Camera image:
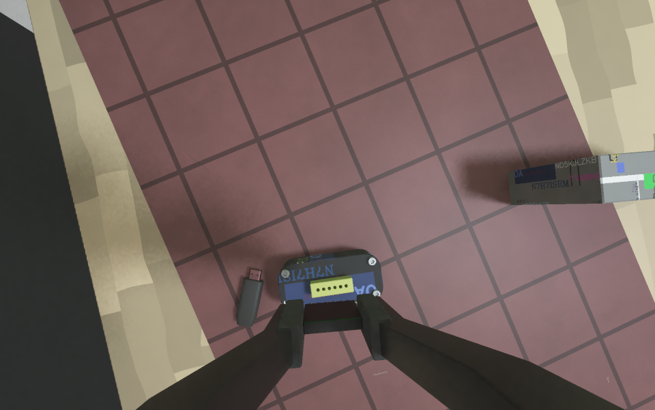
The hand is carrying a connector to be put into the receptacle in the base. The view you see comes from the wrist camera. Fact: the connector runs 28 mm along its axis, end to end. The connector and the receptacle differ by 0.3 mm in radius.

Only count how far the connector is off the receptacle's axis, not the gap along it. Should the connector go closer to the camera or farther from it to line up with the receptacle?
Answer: Farther
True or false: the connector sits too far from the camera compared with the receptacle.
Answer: False
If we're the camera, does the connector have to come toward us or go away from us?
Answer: away from us
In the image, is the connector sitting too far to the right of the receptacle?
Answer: No
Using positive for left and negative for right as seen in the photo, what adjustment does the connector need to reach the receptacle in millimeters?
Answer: -3.0 mm
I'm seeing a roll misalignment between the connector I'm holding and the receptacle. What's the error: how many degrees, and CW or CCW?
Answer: 4° CW
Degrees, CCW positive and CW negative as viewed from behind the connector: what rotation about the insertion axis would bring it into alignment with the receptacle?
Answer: 4°
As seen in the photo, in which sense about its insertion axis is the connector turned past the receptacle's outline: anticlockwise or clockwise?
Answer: clockwise
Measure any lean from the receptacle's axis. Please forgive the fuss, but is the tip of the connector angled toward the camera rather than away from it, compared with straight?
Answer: No
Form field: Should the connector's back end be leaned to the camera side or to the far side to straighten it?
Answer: The back end should be leaned 2° to the far side.
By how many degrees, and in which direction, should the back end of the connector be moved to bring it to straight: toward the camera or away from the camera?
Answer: 2°, away from the camera
